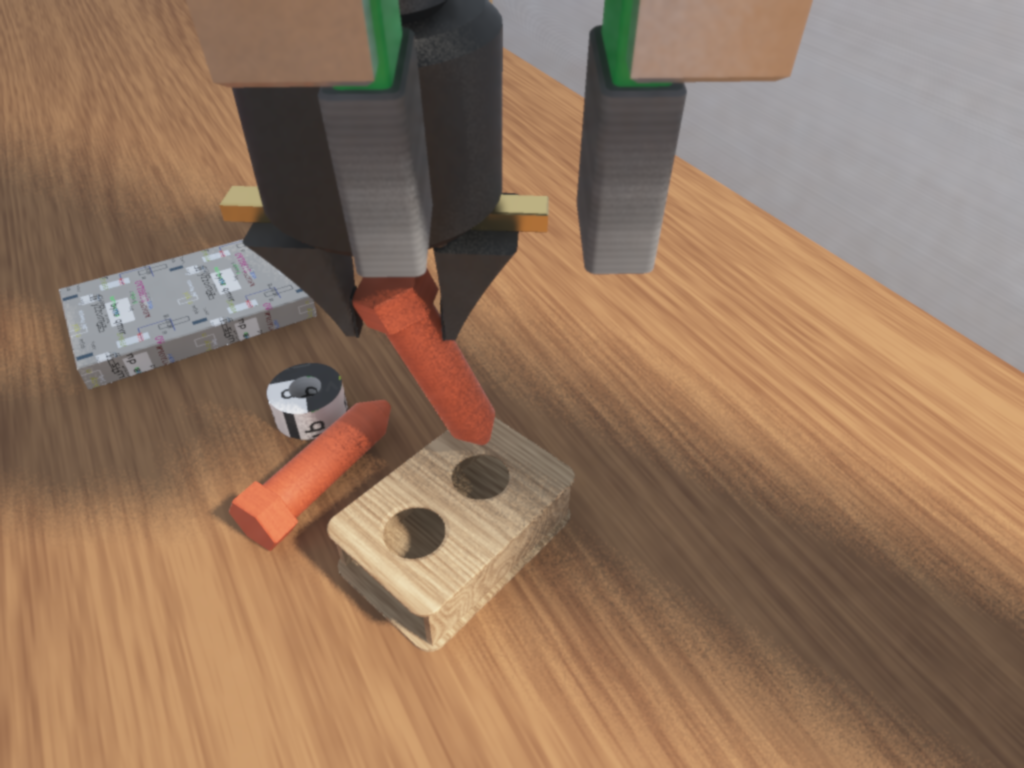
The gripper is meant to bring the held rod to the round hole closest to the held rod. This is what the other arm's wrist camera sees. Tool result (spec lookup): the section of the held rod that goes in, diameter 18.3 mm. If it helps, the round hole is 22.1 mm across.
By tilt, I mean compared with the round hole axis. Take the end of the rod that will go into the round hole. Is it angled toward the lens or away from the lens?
Toward the lens
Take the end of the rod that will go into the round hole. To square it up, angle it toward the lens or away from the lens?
Away from the lens
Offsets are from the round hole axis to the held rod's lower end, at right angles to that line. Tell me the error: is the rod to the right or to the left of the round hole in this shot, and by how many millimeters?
To the right, 1.5 millimeters
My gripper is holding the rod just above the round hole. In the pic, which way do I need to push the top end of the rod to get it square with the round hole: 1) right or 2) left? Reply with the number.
1
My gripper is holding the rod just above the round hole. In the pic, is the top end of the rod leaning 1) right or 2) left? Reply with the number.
2
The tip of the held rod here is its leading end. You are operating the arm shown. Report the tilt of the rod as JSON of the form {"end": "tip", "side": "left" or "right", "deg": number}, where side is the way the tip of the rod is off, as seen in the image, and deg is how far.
{"end": "tip", "side": "right", "deg": 22}
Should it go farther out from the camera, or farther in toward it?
Farther in toward the camera, 9.6 mm.
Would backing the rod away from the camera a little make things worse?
Yes
